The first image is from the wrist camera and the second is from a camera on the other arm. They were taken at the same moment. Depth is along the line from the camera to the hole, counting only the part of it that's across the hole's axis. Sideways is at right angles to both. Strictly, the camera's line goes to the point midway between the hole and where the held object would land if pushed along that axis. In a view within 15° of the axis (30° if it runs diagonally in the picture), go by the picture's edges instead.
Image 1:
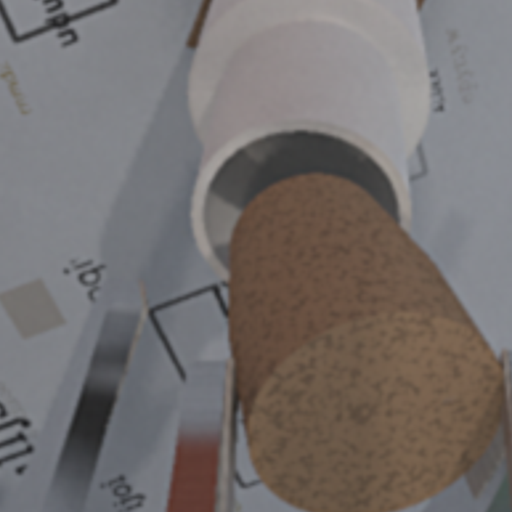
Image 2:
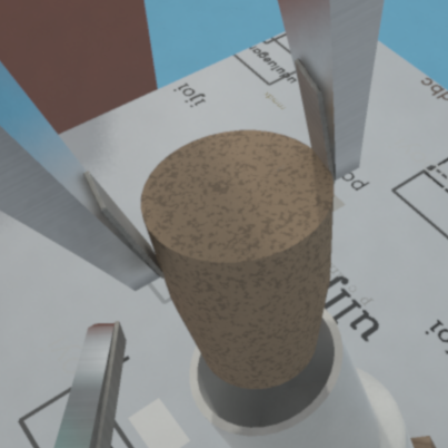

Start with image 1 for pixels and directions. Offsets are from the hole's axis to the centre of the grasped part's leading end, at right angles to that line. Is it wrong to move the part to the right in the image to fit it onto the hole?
Yes

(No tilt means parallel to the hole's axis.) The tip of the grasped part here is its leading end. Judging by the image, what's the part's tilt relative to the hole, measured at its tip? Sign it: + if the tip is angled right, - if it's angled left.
-13°

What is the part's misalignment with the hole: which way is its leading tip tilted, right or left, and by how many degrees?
Left, 13 degrees

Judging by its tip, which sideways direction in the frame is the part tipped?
Left
